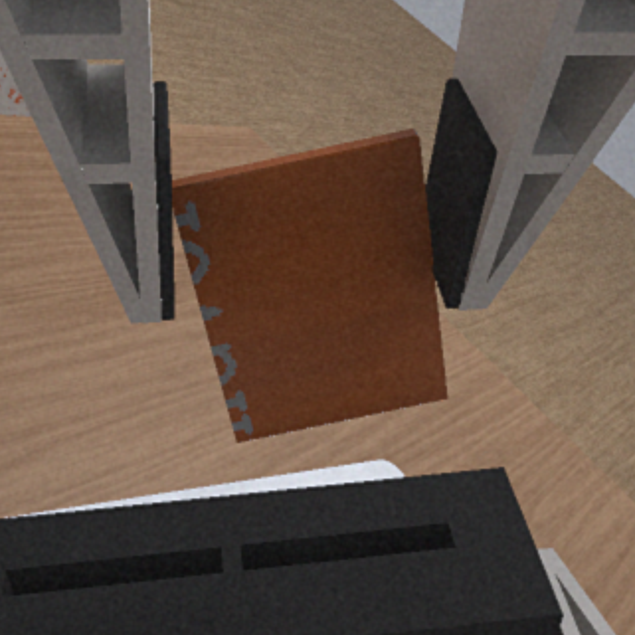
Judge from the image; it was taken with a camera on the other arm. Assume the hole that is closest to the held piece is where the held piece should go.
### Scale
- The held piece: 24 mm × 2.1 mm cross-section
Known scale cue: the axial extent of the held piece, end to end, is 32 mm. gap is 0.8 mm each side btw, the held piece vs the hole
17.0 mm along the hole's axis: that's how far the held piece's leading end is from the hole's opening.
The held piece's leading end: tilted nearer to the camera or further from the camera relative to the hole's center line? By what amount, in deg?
nearer, 6°

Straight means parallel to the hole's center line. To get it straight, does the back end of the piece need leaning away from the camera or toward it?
Toward the camera

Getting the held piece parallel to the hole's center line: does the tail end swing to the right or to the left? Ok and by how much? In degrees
right, 10°

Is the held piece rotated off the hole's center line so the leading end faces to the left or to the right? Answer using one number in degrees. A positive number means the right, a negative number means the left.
10

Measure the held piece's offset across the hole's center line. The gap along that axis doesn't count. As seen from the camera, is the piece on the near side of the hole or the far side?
far

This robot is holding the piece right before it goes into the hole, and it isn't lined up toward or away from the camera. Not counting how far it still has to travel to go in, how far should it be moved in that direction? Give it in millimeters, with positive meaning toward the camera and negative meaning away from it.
+5.0 mm

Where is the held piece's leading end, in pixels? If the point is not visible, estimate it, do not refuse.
(340, 416)

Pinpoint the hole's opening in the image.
(347, 546)

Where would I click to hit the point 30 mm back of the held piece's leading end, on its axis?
(295, 177)

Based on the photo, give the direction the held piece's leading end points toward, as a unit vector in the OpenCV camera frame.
[0.19, 0.83, 0.52]

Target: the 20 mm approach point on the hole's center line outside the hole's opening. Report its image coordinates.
(353, 432)

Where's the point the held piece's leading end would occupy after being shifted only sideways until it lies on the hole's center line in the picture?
(352, 451)

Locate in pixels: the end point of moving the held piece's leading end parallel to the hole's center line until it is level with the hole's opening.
(337, 511)

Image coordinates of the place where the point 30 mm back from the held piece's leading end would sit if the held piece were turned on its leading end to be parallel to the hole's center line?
(349, 189)
